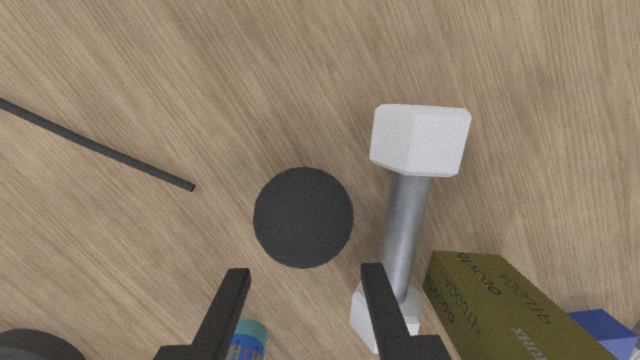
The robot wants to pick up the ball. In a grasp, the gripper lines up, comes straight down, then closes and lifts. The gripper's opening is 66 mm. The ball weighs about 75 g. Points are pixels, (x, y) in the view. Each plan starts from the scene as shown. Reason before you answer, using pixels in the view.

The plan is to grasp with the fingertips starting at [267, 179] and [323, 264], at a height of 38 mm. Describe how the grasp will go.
Way in: clear.
The fingers overlap it by 24 mm from their tips.
Width at the pads: 59 mm
Once gripped, the pads press on it about 10° from head-on.
Weight: about 75 g
Center of mass: [303, 216], 4 mm horizontally from the middle of where it's gripped
The pads can hold that.
Answer: It's held firmly, and lifts cleanly.

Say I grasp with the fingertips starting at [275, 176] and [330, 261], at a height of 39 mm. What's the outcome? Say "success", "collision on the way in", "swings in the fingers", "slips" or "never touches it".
Way in: clear.
The fingers overlap it by 24 mm from their tips.
Width at the pads: 59 mm
Once gripped, the pads press on it about 10° from head-on.
Weight: about 75 g
Center of mass: [303, 216], 1 mm horizontally from the middle of where it's gripped
The pads can hold that.
Answer: success
